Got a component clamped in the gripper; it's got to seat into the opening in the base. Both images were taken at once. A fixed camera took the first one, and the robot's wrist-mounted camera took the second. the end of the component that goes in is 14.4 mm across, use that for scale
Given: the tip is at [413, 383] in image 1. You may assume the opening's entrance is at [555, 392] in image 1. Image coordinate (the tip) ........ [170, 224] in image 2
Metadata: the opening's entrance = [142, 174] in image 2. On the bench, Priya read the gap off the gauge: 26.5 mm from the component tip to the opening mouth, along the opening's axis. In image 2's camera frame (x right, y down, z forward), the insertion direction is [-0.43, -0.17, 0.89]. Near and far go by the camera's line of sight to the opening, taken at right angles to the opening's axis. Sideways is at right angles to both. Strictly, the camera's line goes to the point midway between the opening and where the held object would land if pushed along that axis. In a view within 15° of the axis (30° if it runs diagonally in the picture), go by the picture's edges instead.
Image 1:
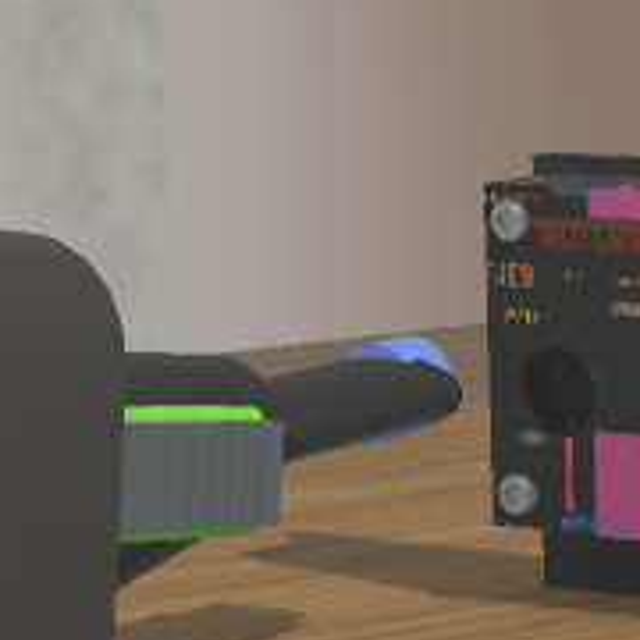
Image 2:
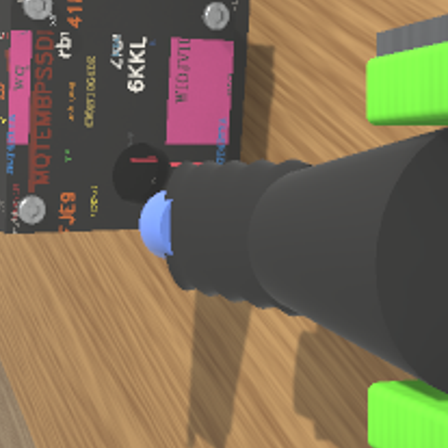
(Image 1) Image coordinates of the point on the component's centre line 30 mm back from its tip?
[307, 411]

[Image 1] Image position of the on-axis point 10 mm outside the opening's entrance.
[515, 401]

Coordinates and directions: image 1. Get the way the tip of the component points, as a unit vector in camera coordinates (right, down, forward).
[0.40, -0.08, 0.91]

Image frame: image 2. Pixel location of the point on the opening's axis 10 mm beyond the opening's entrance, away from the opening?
[160, 181]

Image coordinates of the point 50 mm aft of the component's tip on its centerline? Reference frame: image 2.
[297, 238]

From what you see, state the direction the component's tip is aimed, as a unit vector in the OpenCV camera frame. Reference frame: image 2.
[-0.43, -0.02, 0.90]

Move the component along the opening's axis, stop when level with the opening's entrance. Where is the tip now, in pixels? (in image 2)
[122, 201]

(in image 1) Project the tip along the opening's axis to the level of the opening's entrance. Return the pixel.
[522, 360]

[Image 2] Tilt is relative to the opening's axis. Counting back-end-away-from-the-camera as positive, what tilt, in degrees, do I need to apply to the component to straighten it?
4 degrees

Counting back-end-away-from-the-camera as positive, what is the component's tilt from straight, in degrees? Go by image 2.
-4 degrees

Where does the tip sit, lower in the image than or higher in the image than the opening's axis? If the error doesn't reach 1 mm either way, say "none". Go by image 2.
lower

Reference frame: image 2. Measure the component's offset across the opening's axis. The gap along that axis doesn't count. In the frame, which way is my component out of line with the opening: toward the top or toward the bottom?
bottom

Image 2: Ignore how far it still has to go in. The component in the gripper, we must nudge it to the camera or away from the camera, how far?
Away from the camera, 1.8 mm.

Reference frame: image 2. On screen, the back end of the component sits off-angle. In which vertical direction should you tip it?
Down

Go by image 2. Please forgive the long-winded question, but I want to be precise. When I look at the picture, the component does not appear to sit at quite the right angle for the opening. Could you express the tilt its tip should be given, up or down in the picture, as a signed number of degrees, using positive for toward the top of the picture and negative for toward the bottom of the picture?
+8°
